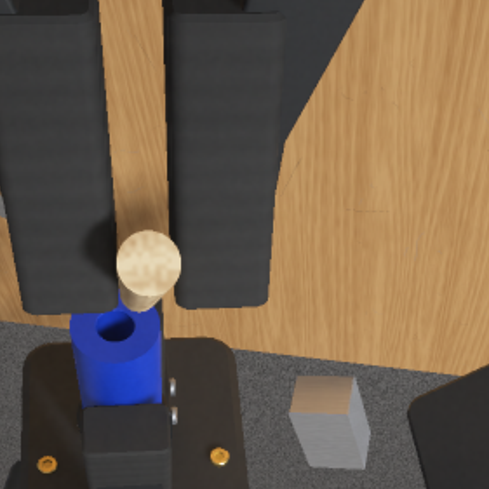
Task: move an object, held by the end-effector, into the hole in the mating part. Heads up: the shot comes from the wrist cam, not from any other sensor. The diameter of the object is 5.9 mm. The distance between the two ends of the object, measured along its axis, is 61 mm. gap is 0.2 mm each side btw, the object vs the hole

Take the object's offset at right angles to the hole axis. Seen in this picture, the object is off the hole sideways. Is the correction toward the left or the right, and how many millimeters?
Toward the left, 4 mm
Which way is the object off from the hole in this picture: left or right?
right
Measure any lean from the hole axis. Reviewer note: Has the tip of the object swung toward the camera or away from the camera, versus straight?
The tip has swung 35° away from the camera.
